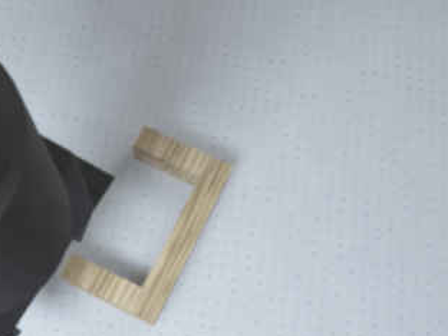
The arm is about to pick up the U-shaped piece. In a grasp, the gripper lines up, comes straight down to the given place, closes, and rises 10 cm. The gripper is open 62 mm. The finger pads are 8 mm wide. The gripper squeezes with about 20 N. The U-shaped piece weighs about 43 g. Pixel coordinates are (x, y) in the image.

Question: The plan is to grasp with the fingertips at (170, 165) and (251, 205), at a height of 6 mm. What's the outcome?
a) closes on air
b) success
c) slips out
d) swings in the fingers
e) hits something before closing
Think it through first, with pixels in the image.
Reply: Way in: a finger hits the U-shaped piece at (169, 160).
Answer: e
